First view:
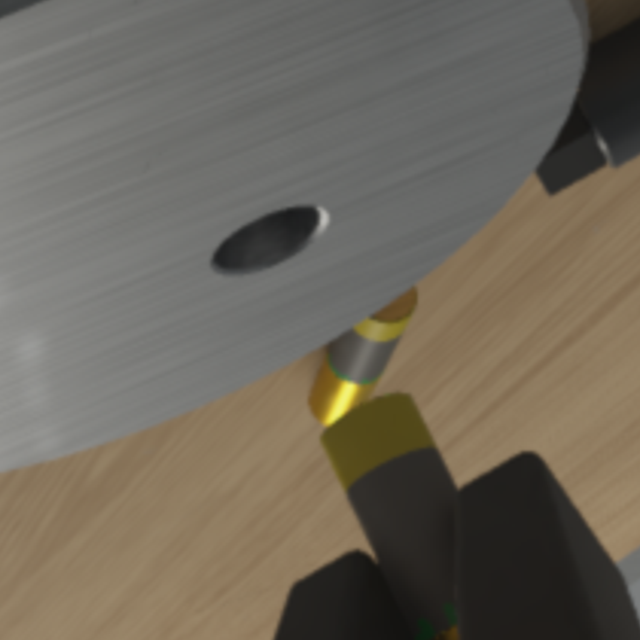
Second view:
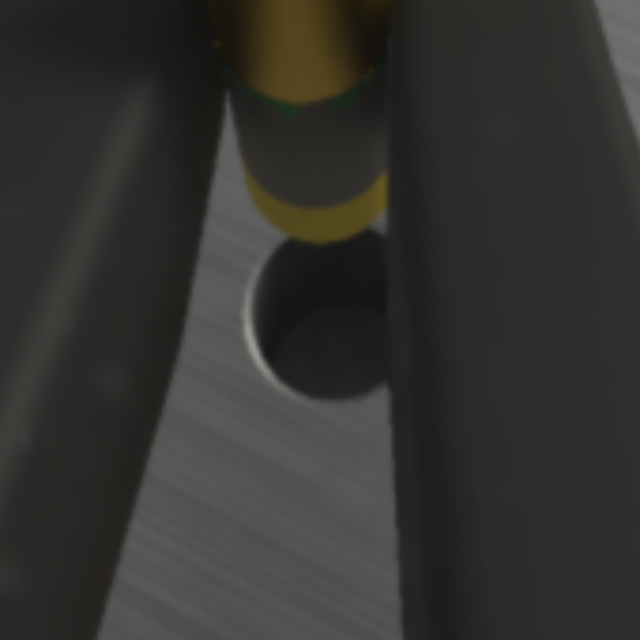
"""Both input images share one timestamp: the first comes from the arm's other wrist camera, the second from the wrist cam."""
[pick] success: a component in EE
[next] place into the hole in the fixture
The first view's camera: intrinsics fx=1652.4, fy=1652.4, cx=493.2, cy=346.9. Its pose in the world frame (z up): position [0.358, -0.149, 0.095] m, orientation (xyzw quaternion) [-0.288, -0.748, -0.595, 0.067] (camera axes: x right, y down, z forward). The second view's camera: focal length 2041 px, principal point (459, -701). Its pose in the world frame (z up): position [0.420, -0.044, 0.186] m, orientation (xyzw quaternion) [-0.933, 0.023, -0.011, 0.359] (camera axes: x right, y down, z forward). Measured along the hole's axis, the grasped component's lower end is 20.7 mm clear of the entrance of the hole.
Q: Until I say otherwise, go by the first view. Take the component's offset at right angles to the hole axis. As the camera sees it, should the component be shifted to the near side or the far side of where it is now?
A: the near side
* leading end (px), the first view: (364, 415)
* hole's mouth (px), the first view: (269, 241)
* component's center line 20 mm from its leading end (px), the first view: (449, 589)
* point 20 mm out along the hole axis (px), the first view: (349, 406)
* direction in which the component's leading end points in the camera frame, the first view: [-0.44, -0.85, 0.28]
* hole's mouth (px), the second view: (334, 306)
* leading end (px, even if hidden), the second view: (323, 161)
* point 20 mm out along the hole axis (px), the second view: (322, 213)
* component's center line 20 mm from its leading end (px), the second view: (308, 40)
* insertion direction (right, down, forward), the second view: [0.00, 0.67, 0.74]
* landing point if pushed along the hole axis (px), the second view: (335, 261)
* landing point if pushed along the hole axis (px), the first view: (282, 247)

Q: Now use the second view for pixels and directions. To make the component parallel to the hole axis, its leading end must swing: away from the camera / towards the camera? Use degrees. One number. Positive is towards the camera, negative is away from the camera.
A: 0
